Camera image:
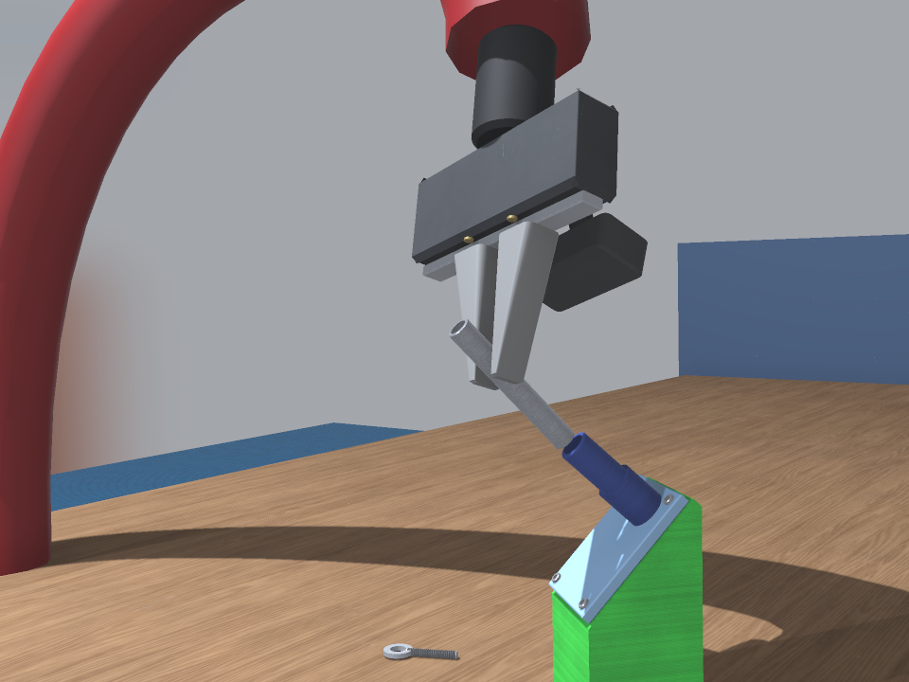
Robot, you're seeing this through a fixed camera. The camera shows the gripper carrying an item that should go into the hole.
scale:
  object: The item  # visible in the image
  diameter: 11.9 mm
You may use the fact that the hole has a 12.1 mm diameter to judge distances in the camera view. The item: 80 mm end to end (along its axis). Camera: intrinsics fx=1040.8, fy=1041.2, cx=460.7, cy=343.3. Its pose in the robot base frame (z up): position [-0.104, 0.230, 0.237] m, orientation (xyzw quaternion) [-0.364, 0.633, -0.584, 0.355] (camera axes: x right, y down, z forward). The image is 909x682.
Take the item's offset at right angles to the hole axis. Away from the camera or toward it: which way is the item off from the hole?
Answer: away
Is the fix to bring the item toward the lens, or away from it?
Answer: Toward the lens, 3 mm.
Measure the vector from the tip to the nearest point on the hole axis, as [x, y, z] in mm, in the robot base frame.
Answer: [-3.2, 0.5, 0.5]
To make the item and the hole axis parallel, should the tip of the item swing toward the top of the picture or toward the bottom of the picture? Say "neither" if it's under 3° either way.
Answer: Up
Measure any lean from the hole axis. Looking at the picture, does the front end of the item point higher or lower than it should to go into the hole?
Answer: lower
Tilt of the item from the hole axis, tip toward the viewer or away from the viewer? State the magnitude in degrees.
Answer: 8° away
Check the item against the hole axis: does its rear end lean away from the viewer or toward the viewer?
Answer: Toward
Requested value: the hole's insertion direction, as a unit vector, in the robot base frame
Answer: [-0.22, -0.70, -0.68]
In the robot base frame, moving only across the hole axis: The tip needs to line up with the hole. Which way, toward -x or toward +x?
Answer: -x
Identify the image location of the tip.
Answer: (564, 439)
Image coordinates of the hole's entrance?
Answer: (572, 444)
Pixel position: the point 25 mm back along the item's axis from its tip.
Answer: (532, 406)
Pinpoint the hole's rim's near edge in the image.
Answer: (576, 447)
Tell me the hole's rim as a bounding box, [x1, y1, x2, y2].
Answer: [564, 434, 581, 454]
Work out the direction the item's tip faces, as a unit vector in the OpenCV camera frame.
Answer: [0.65, 0.68, 0.32]
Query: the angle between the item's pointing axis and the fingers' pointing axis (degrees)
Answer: 61
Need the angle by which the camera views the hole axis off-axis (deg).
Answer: 71
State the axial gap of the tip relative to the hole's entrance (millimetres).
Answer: 4
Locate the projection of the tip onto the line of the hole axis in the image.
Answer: (567, 439)
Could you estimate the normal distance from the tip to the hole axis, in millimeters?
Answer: 3
